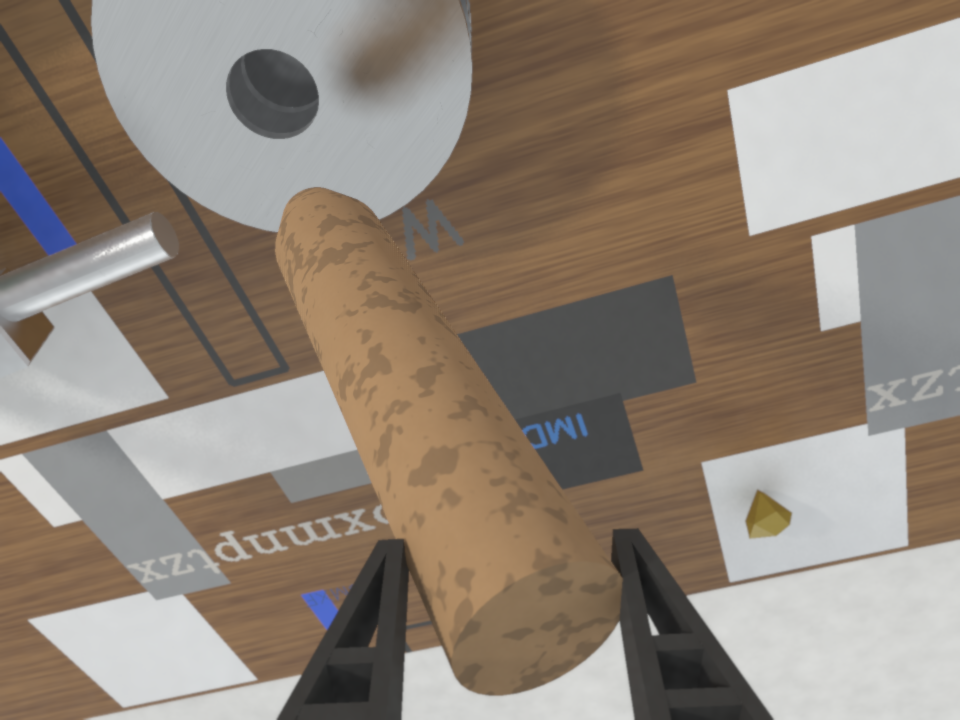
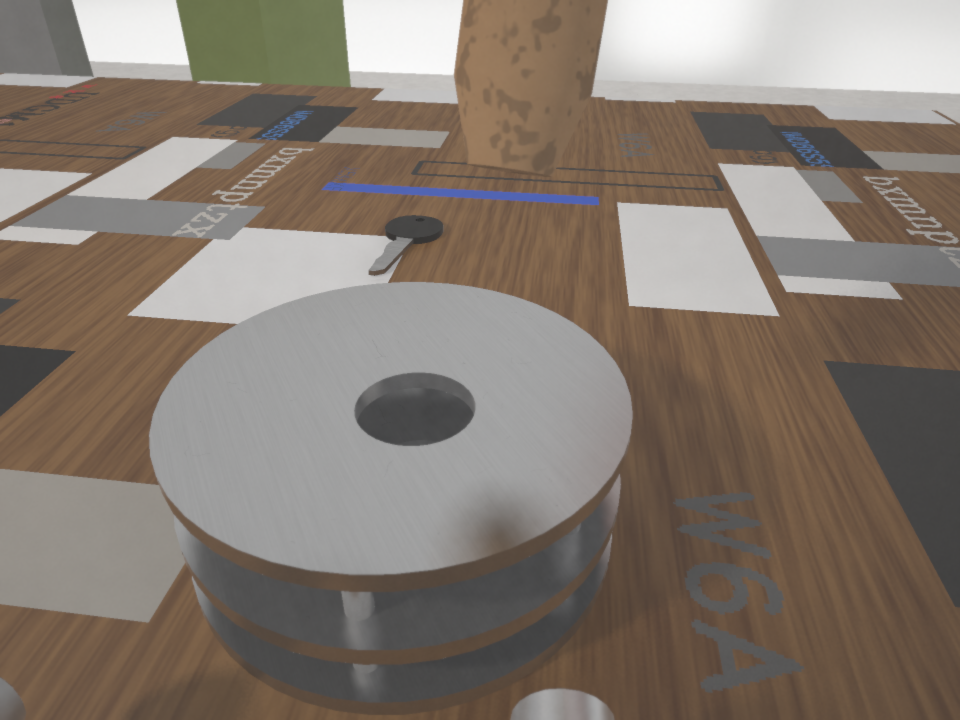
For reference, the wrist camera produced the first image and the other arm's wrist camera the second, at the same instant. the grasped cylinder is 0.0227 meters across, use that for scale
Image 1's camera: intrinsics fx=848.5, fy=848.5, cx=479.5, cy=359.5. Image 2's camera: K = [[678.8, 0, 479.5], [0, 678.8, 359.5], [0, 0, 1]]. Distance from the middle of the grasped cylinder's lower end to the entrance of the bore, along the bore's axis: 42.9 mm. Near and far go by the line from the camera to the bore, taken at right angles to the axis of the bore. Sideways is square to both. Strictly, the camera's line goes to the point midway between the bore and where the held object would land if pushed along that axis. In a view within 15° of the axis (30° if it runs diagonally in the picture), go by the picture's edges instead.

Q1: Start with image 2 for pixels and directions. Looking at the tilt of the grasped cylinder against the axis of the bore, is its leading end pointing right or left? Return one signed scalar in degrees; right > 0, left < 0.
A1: -8.3
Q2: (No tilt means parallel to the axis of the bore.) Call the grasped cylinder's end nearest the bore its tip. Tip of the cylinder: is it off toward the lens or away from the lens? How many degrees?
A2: Toward the lens, 19.8°
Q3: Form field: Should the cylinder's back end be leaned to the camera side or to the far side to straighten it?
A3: The back end should be leaned 19.8° to the camera side.
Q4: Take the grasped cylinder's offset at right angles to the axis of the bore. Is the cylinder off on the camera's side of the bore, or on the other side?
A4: the other side
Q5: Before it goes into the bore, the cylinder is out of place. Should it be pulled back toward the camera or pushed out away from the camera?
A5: Pulled back
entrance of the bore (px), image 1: [272, 95]
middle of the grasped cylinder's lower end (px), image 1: [315, 217]
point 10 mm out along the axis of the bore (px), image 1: [265, 110]
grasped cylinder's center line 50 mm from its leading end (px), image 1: [381, 338]
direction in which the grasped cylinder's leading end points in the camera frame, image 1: [-0.38, -0.55, 0.75]
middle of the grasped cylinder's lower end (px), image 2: [509, 170]
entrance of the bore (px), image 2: [415, 406]
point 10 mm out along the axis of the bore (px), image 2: [413, 363]
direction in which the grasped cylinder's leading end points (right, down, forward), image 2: [-0.14, 0.96, 0.23]
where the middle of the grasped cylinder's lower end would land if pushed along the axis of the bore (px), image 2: [502, 380]
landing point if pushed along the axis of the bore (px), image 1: [338, 138]
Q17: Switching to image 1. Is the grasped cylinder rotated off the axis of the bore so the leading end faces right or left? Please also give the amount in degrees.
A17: left, 18.4°
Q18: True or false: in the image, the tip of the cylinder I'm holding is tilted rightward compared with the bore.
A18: False
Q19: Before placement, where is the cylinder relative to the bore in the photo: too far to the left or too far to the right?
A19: It's too far to the right.
